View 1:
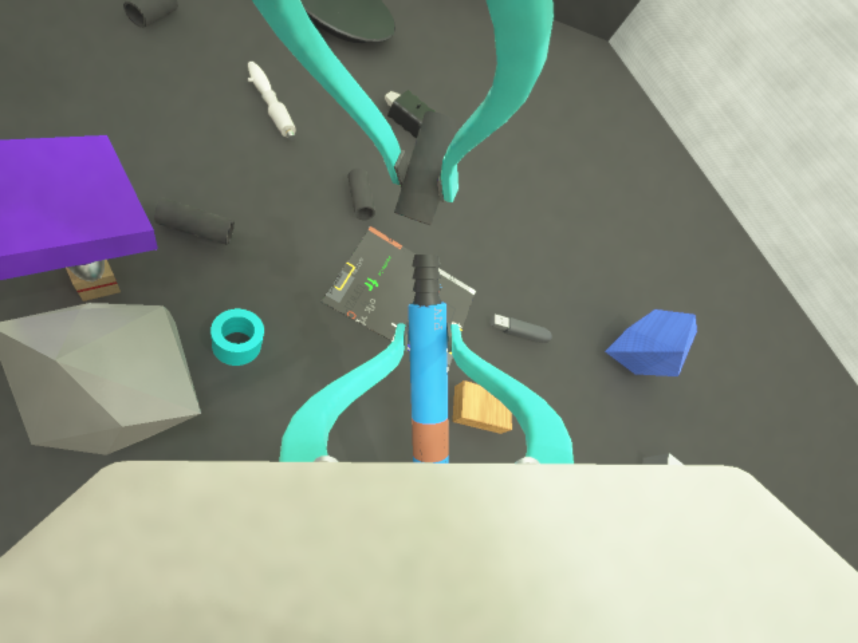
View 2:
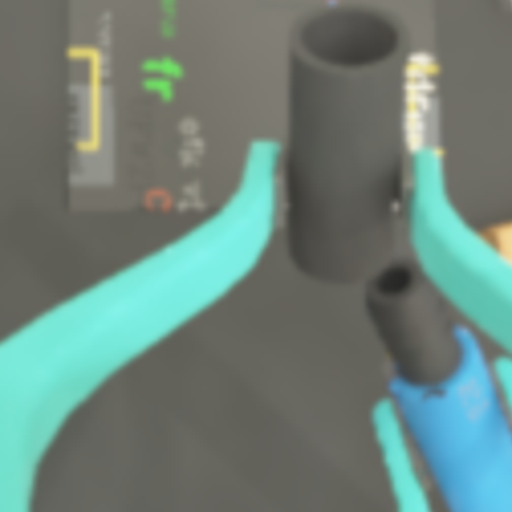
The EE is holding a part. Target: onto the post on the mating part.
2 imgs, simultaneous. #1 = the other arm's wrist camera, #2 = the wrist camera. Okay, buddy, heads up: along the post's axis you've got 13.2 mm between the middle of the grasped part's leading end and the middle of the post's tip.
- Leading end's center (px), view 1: (412, 219)
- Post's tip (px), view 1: (426, 254)
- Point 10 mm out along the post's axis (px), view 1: (425, 228)
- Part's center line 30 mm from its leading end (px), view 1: (438, 138)
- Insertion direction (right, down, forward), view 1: [0.02, 0.98, 0.17]
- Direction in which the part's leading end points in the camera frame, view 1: [-0.32, 0.92, 0.22]
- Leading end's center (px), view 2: (340, 246)
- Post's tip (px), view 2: (394, 280)
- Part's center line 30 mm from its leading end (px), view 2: (347, 77)
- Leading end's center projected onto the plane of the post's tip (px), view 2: (368, 305)
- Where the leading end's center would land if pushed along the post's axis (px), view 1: (413, 254)

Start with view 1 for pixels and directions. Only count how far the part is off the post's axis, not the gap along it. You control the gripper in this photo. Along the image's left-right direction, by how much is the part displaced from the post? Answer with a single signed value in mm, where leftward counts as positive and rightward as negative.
+4.8 mm

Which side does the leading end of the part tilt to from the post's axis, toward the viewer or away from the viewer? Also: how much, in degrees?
Away, 4 deg

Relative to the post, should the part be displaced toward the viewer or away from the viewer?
Away from the viewer

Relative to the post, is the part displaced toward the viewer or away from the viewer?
Toward the viewer

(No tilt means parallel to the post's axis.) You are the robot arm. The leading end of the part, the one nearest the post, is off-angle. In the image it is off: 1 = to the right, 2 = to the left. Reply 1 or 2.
2

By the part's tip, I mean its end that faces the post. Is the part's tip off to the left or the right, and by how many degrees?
The left, 20°
